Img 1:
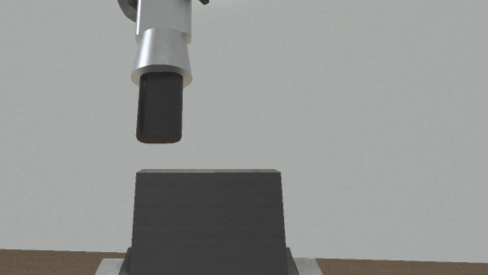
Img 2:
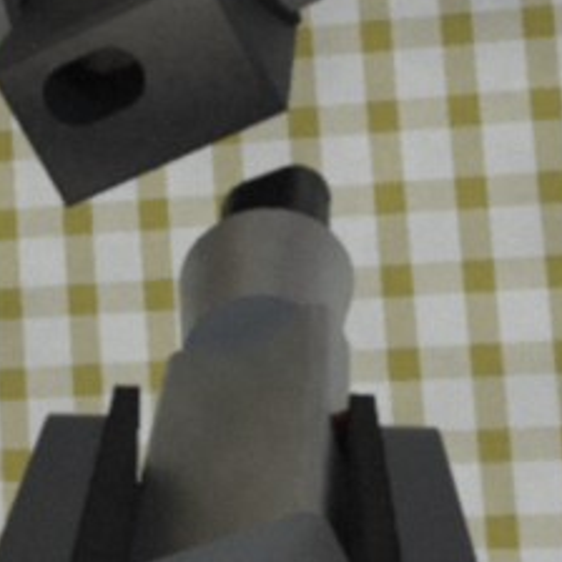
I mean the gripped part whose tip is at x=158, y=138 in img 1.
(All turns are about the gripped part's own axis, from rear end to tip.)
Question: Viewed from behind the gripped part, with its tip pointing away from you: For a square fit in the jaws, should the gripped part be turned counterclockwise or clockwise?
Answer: clockwise

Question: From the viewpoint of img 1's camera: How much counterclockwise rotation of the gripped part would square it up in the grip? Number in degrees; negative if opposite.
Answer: 26

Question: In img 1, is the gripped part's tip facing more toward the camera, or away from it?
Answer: toward

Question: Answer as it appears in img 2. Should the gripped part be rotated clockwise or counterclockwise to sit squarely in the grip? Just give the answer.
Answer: clockwise
